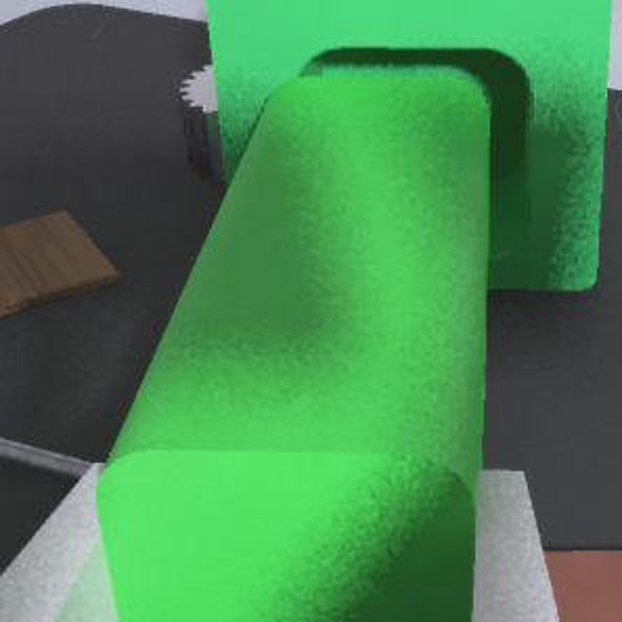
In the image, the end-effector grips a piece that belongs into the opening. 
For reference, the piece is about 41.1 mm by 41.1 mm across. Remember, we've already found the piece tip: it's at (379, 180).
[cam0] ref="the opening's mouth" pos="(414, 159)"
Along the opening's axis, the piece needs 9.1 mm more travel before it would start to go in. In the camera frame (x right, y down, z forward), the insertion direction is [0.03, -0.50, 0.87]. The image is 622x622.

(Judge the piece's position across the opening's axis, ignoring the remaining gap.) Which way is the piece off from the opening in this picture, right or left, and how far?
Left, 5.9 mm
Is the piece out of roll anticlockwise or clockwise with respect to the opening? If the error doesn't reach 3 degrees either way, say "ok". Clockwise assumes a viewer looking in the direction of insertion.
ok
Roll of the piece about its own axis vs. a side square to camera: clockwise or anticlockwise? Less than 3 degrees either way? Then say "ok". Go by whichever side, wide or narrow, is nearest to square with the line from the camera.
anticlockwise
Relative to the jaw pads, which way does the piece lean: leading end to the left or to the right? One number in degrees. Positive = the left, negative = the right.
0
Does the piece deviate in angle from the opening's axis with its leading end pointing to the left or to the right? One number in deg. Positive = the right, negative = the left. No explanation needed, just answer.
0
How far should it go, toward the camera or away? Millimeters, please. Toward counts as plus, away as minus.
+1.4 mm
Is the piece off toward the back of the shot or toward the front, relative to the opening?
Toward the back
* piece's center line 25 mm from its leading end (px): (366, 244)
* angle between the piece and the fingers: 0 degrees
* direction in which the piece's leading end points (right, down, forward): [0.04, -0.50, 0.87]
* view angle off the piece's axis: 26 degrees
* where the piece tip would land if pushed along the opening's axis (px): (383, 160)
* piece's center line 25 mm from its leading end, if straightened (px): (367, 244)
